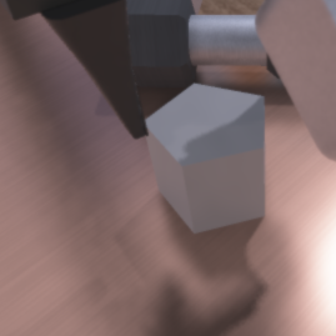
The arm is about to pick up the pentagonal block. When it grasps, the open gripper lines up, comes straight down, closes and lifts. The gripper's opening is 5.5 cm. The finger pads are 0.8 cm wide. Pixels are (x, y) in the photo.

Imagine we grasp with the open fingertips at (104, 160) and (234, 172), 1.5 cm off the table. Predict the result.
A finger hits the pentagonal block on the way in.
